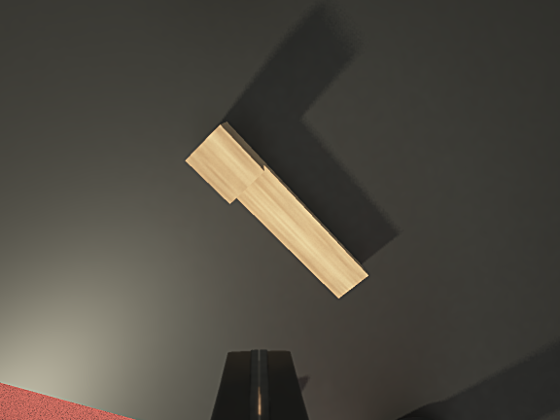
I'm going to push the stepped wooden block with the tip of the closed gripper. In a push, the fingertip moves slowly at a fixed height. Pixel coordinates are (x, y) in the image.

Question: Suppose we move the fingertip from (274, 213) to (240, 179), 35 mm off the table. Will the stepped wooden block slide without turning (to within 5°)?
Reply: Yes.
